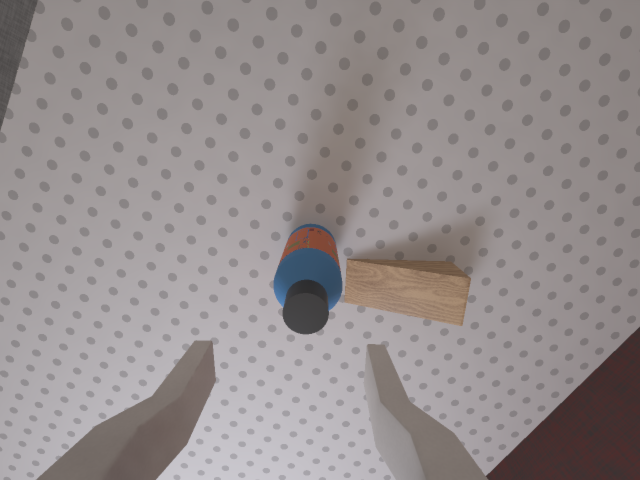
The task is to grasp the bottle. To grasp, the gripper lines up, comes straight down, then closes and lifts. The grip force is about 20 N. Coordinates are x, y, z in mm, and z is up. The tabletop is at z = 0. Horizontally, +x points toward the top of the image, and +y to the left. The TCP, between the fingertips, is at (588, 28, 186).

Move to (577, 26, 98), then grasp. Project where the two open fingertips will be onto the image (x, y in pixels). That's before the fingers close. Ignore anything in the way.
(260, 290) and (349, 292)

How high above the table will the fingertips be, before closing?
98 mm

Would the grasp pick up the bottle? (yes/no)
yes

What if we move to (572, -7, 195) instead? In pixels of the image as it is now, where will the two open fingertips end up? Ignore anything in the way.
(297, 410) and (453, 413)

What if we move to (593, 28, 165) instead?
(228, 321) and (359, 324)

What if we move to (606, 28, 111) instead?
(251, 257) and (349, 260)

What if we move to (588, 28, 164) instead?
(229, 330) and (358, 333)

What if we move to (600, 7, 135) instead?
(279, 281) and (389, 284)

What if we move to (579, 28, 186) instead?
(216, 378) and (364, 382)

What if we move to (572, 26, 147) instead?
(243, 337) and (356, 340)
